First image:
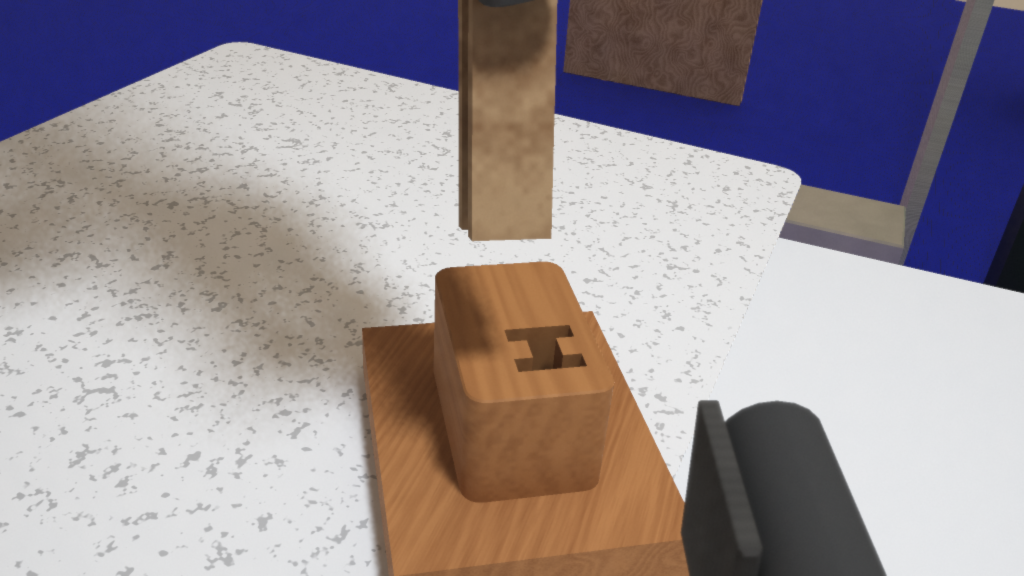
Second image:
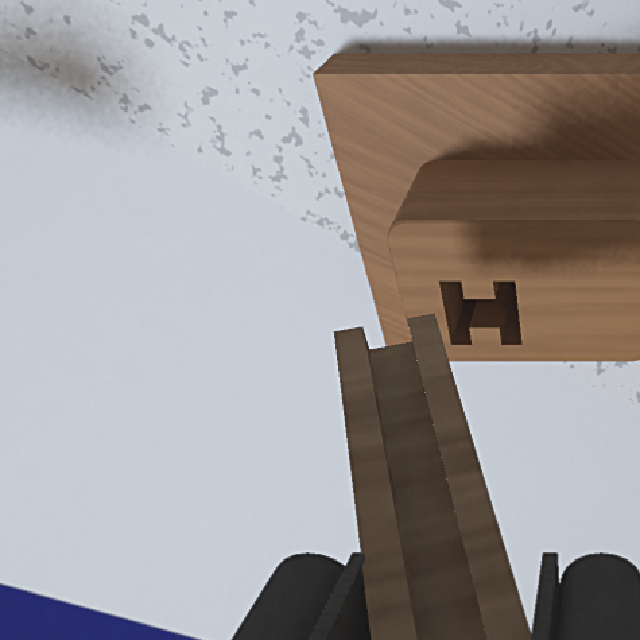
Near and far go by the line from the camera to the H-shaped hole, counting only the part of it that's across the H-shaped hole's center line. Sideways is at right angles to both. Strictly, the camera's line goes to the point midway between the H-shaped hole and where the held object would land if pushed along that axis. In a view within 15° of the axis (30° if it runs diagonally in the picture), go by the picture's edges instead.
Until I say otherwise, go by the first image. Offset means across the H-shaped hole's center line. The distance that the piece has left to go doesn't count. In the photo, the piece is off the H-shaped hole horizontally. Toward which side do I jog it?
The right side

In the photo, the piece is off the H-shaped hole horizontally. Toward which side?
The left side

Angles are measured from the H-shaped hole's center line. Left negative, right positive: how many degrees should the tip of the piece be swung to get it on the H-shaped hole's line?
-4°

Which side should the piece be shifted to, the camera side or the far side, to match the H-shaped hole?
The far side, 12.4 mm.

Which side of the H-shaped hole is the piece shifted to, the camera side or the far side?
The camera side, 12.4 mm.

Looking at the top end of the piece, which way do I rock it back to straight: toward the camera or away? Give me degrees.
Toward the camera, 19°

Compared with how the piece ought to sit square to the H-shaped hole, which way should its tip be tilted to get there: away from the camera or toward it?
Away from the camera

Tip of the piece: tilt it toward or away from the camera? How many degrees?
Away, 19°
